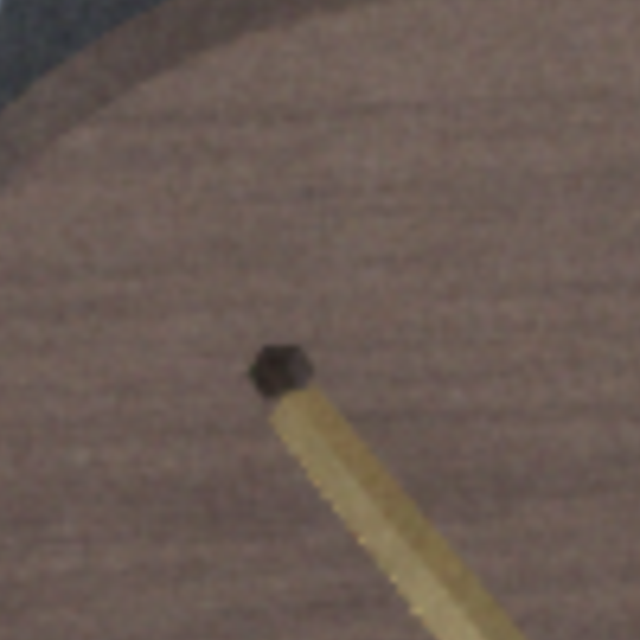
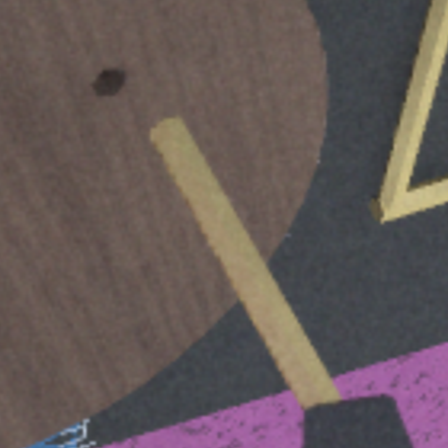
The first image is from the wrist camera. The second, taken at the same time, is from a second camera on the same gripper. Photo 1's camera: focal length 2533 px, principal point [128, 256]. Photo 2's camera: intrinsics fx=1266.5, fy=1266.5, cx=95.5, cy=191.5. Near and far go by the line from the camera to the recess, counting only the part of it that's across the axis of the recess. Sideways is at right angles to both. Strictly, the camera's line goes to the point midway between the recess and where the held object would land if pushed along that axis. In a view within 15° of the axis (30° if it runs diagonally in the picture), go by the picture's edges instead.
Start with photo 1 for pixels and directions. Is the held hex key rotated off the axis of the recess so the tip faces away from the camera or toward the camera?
toward

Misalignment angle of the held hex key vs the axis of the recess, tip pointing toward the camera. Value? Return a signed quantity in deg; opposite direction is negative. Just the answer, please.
5

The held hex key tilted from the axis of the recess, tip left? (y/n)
yes

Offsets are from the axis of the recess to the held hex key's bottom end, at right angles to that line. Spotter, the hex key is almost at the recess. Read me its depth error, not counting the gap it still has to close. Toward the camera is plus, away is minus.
+2.2 mm

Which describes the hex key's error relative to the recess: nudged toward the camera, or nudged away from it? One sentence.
It's nudged toward the camera.
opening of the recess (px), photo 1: [281, 372]
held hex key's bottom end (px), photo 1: [299, 413]
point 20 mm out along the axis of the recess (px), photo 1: [322, 545]
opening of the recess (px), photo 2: [109, 82]
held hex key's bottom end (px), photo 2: [164, 126]
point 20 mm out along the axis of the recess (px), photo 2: [190, 206]
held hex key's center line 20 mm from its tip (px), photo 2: [256, 288]
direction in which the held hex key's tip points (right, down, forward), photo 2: [-0.42, -0.81, 0.41]
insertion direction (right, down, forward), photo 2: [-0.39, -0.66, 0.64]
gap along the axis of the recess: 9.2 mm
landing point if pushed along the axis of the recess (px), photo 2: [128, 73]
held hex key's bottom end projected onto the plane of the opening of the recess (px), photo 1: [281, 340]
